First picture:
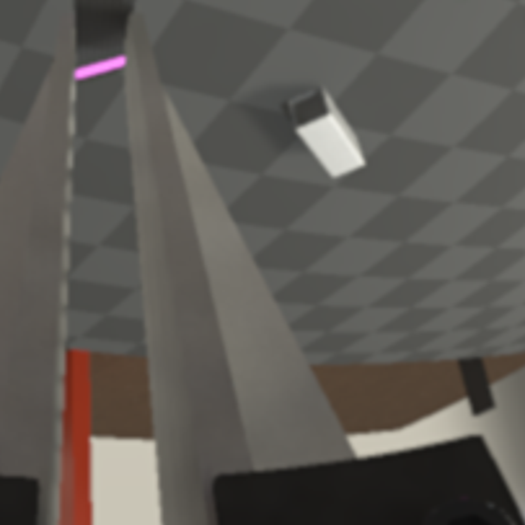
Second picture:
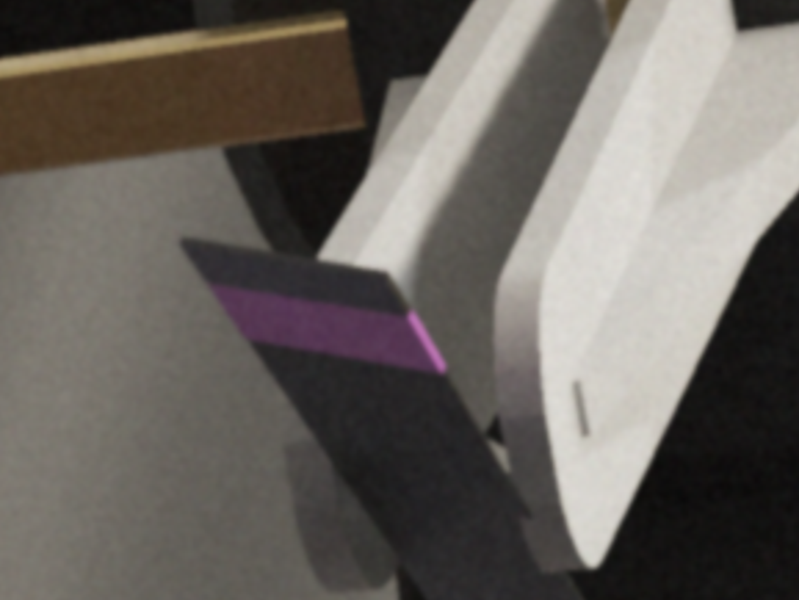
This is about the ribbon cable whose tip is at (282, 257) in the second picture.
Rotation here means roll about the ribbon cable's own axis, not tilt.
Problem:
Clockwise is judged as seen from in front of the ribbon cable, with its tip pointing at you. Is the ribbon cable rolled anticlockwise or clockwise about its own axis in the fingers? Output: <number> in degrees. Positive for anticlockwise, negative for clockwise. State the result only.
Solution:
-17

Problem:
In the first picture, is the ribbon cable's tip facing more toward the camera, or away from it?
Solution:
Away

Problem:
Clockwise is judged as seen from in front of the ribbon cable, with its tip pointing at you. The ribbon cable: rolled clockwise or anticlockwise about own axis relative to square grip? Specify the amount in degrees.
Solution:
17° clockwise

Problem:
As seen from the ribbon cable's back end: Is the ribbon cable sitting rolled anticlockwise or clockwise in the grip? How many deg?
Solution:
17° anticlockwise
